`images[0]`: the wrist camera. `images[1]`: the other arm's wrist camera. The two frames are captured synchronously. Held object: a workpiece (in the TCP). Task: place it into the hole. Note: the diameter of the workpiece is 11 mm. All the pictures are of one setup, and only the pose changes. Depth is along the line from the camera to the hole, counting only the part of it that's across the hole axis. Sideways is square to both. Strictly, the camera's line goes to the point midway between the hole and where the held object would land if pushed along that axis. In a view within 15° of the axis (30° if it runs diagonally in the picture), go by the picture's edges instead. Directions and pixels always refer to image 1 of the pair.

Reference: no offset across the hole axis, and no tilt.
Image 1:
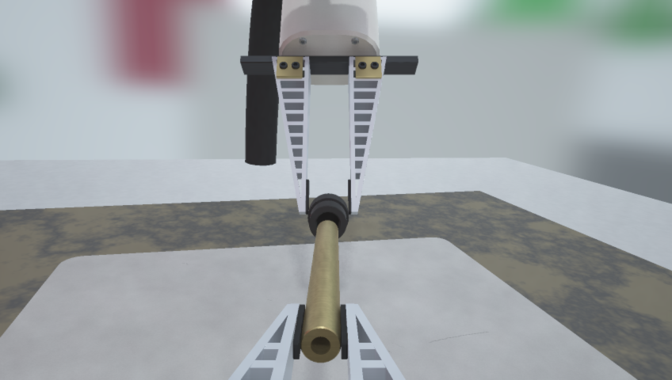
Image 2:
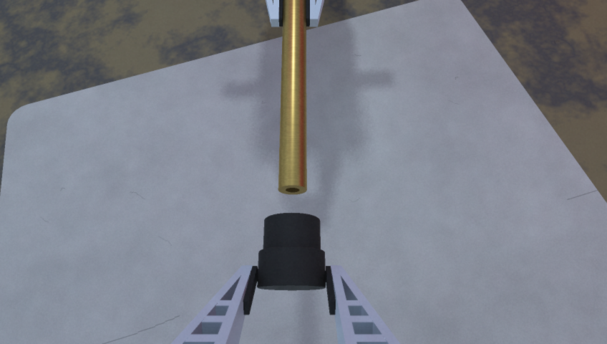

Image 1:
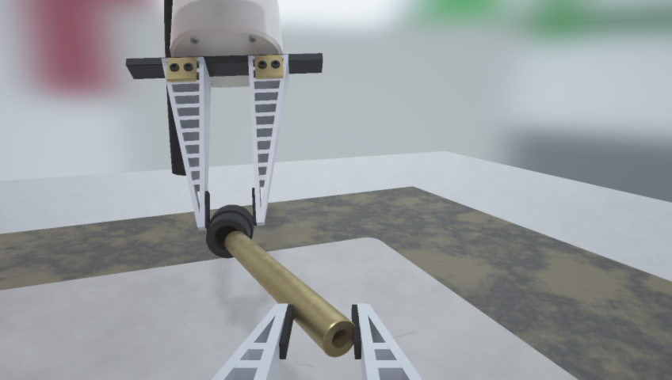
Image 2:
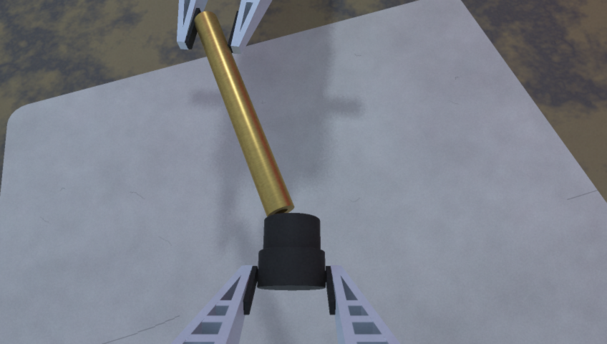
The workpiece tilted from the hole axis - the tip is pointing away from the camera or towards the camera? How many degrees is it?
9.4 degrees away

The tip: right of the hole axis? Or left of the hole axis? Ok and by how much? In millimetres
4.3 mm right
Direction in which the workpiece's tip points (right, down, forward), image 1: [-0.50, -0.16, 0.85]

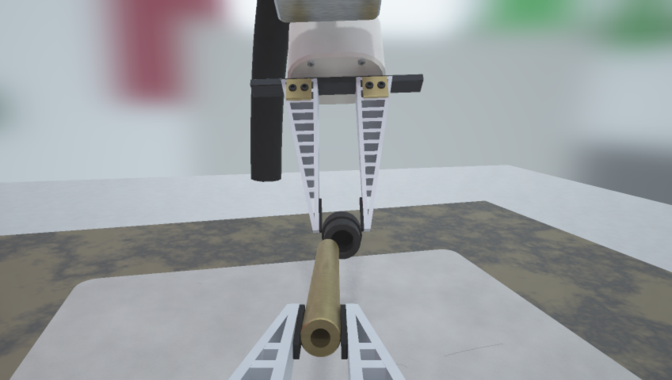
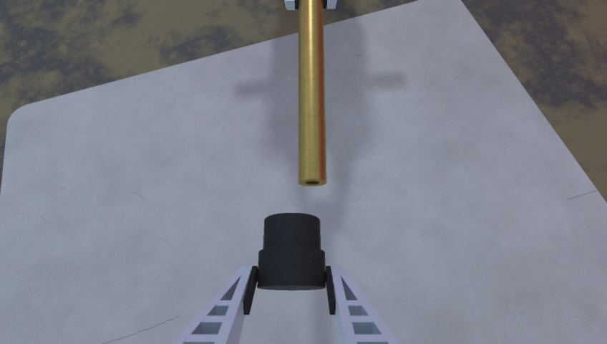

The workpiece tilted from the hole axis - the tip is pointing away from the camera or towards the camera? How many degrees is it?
5.2 degrees away

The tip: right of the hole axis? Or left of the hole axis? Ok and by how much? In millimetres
7.6 mm left
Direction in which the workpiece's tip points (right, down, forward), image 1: [0.00, -0.09, 1.00]

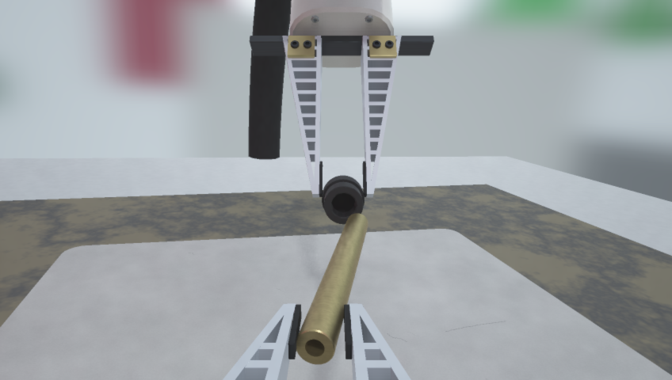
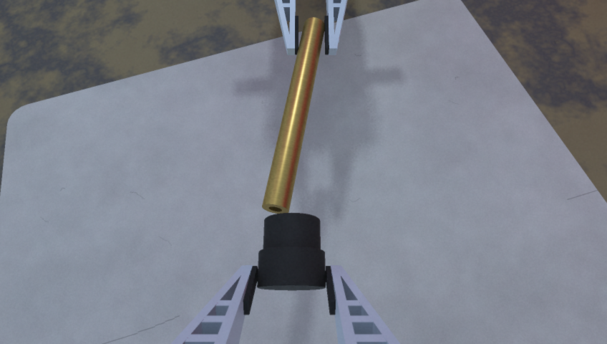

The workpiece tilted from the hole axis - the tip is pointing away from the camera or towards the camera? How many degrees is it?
1.4 degrees towards

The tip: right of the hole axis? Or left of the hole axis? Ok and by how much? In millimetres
5.7 mm right
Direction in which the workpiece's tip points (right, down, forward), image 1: [0.17, -0.26, 0.95]
